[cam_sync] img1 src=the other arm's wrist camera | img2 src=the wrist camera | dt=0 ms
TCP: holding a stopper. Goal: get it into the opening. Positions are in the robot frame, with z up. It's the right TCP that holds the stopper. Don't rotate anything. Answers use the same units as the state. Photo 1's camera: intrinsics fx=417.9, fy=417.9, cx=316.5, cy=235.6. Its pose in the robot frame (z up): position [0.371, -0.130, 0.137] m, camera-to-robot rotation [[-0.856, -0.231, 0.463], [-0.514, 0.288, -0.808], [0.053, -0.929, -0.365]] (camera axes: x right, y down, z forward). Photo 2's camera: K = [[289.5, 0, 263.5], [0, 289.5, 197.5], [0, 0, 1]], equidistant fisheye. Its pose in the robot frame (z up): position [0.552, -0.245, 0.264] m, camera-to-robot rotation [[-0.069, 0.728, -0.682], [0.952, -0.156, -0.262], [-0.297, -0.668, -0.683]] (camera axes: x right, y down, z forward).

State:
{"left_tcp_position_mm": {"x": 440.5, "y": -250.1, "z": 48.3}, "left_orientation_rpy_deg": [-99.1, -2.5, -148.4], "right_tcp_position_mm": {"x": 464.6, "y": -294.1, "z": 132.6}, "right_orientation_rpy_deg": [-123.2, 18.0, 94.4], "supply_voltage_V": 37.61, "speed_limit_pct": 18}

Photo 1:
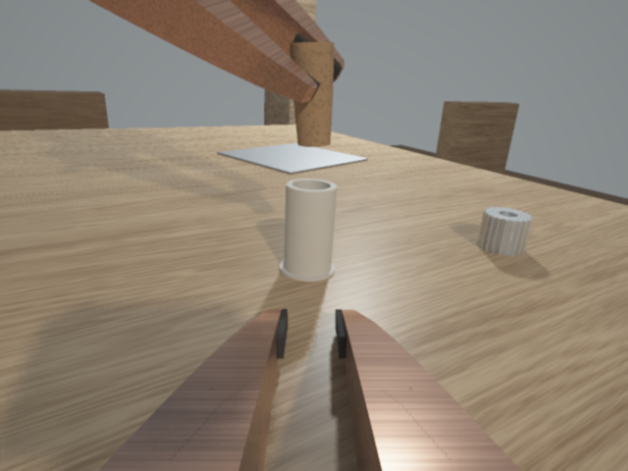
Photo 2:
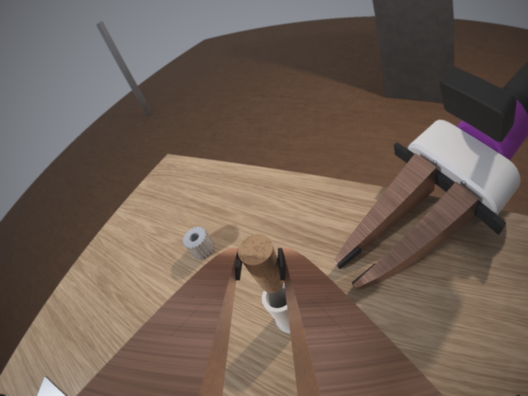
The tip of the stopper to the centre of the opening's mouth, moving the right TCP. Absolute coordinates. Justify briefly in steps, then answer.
Now at {"x": 464.6, "y": -294.1, "z": 132.6}
Move by {"x": 0.9, "y": -1.0, "z": -19.3}
x: 464.6 + 0.9 = 465.5
y: -294.1 - 1.0 = -295.1
z: 132.6 - 19.3 = 113.3
Answer: {"x": 465.5, "y": -295.1, "z": 113.3}
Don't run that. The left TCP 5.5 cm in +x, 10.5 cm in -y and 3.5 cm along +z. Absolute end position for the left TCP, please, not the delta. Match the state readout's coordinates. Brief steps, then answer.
Now at {"x": 440.5, "y": -250.1, "z": 48.3}
Move by {"x": 55.0, "y": -105.0, "z": 35.0}
x: 440.5 + 55.0 = 495.5
y: -250.1 - 105.0 = -355.1
z: 48.3 + 35.0 = 83.3
Answer: {"x": 495.5, "y": -355.1, "z": 83.3}
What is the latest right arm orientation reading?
[-123.2, 18.0, 94.4]
